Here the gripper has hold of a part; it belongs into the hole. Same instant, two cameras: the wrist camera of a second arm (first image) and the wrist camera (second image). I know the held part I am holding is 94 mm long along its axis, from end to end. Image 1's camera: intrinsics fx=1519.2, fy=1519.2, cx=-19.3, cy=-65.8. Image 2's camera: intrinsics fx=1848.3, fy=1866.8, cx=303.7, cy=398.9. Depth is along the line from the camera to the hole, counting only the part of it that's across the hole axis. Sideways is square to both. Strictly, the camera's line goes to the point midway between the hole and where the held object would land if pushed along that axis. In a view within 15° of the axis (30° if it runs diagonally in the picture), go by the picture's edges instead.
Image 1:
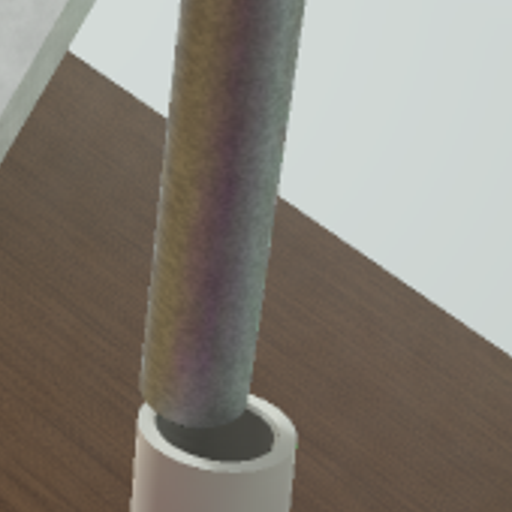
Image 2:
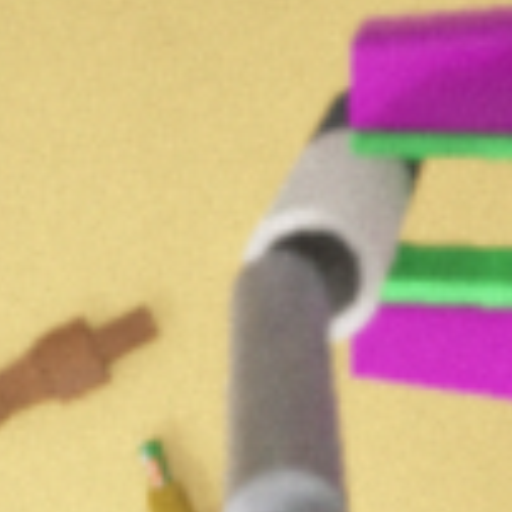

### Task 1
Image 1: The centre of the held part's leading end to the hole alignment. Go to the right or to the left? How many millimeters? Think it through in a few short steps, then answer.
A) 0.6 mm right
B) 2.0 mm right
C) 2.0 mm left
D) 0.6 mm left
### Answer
Leading end at [192, 398], hole at [216, 426]
Gap along the axis ≈ 0.7 mm
Pushed straight in, it lands at [192, 407]
Its miss has a component of 26.5 px to the left
Scale that way ≈ 13.53 px/mm
Offset = 26.5 / 13.53 = 2.0 mm
Final answer: B
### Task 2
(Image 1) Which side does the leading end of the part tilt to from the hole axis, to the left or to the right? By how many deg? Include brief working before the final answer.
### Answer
Leading end at [192, 398]
30 mm back along its center line: [236, 49]
If it were straight, that would be at [224, 19]
The difference has a component of 14.5 px to the right
At about 14.59 px/mm, that's 14.5 / 14.59 = 1.0 mm
Its tail end leans asin(1.0 / 30) = 2° that way, so its leading end points to the left
Final answer: 2° left
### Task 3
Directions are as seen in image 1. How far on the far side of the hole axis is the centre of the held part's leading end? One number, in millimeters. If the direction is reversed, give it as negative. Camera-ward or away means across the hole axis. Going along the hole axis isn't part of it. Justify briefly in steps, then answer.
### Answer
Image 1: leading end at [192, 398], hole at [216, 426]
Image 2: leading end at [278, 294], hole at [311, 277]
Let g be the gap along the axis, d the offset away from image 1's camera, and s the offset to the right in image 1
s ≈ -2.0 mm
In image 1 it looks 1.8 mm out along the axis: 0.86 g + 0.51 d = 1.8
In image 2 it looks -1.9 mm across the axis (right is positive): -0.98 d - 0.19 s = -1.9
Solving: g = 0.7 mm, d = 2.3 mm
Final answer: 2.3
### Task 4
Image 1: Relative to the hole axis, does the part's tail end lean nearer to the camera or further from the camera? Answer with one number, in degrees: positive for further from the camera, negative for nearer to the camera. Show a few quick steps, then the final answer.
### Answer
If it were straight, the part would be seen about 60° from end-on
It's seen about 50° from end-on
Its tail end leans 60 - 50 = 10° nearer to the camera, so its leading end points further from the camera
Final answer: -10
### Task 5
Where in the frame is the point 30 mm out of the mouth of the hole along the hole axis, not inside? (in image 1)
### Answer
[251, 41]
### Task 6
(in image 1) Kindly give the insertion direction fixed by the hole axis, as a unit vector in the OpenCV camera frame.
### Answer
[-0.04, 0.97, 0.23]
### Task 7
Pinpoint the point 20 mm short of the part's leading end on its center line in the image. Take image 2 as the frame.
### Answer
[282, 391]
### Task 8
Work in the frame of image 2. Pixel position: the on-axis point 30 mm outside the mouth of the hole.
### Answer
[244, 424]
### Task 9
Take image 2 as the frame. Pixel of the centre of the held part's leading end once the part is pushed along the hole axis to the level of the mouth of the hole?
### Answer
[279, 291]
